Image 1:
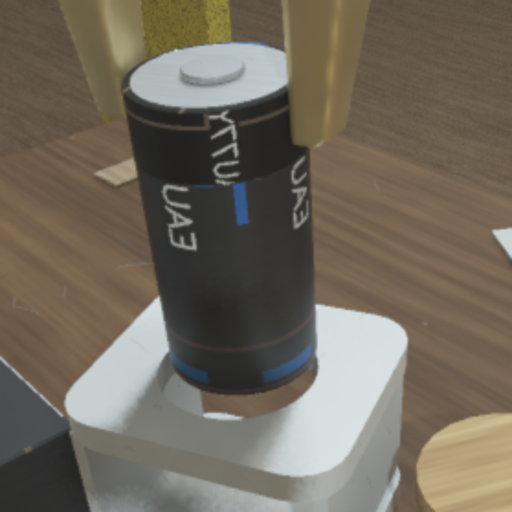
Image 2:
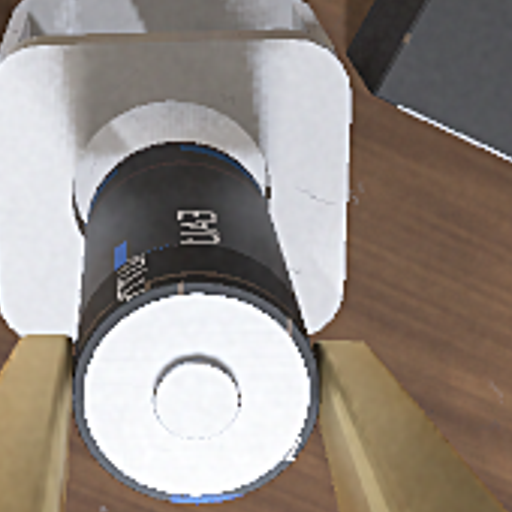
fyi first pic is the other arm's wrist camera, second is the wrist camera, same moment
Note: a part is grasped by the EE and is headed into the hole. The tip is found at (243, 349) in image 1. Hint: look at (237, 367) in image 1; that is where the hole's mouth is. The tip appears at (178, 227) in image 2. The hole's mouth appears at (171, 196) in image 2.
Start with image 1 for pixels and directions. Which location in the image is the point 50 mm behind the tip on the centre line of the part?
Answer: (219, 133)
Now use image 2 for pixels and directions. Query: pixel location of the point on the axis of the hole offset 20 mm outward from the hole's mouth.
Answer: (175, 242)
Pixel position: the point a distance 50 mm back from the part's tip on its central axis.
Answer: (192, 358)
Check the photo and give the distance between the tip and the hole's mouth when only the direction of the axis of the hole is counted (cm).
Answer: 0.07 cm
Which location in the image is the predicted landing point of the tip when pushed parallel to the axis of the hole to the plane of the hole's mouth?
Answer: (178, 226)
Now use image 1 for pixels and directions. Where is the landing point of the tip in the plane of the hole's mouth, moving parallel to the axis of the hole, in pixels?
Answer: (244, 352)
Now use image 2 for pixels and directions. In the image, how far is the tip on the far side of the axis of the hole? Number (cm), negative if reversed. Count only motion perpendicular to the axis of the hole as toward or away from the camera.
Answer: 0.59
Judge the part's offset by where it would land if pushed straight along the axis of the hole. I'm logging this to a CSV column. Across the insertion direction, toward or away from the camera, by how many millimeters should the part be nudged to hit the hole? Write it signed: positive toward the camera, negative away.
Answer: 5.9
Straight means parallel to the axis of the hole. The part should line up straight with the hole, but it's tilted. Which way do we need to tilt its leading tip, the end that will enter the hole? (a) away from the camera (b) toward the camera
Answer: b
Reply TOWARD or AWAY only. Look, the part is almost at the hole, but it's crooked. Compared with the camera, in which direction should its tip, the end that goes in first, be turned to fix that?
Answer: TOWARD
